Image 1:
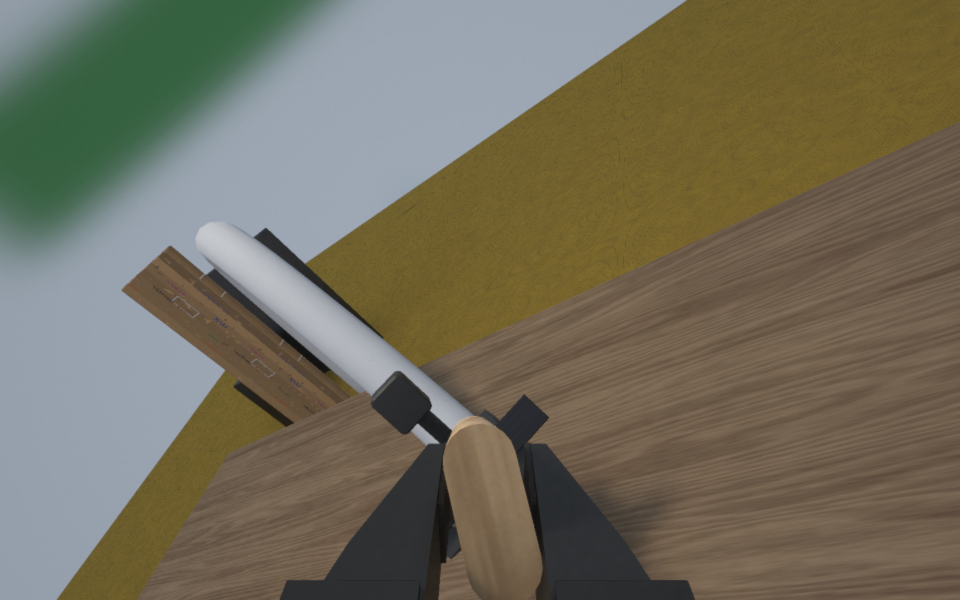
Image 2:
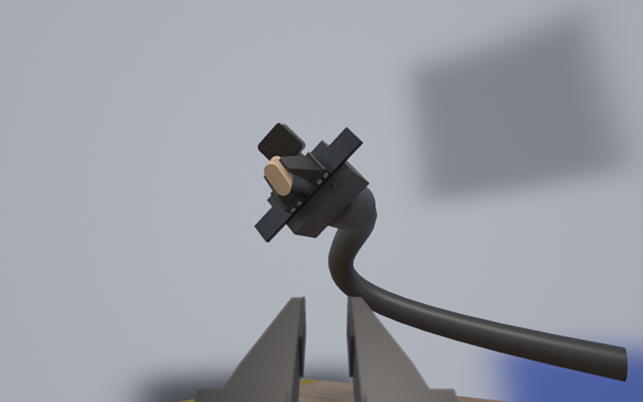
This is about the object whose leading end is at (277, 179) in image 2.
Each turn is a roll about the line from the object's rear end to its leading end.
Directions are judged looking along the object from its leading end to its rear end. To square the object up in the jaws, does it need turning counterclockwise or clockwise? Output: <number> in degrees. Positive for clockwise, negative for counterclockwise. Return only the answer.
-14
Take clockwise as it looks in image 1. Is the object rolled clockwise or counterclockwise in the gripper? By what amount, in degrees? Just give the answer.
14 degrees counterclockwise
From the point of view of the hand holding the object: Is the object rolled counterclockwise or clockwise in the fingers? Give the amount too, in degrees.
14 degrees counterclockwise
